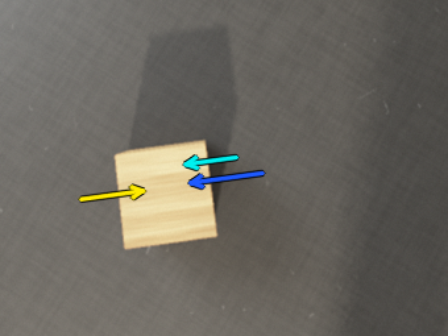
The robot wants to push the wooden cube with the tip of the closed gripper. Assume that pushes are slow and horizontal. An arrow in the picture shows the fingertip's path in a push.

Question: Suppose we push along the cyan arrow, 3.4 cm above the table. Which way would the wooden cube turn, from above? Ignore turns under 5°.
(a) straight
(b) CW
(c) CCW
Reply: c
